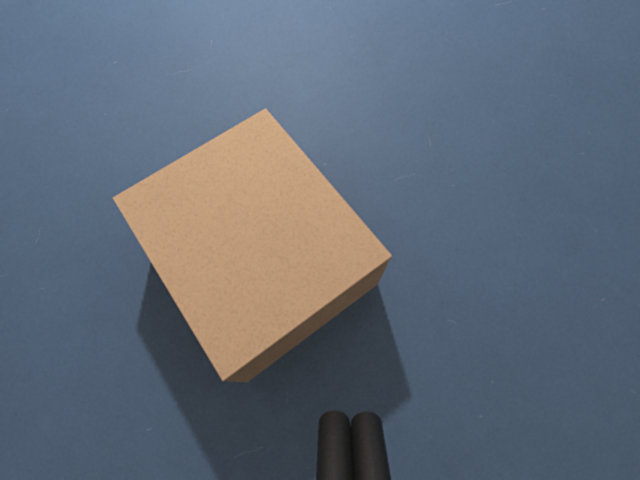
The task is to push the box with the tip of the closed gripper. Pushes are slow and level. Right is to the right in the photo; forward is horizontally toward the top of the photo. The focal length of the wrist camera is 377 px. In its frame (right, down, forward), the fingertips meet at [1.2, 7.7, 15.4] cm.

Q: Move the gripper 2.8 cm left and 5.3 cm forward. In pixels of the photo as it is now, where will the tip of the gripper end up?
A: [286, 299]

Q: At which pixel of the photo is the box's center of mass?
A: [256, 244]

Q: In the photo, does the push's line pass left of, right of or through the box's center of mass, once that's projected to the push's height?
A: Through it

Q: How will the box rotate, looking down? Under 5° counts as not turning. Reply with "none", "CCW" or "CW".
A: none

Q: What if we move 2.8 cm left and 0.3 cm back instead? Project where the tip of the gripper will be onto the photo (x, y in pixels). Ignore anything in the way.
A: [280, 436]

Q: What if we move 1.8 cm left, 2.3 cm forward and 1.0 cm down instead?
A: [308, 369]
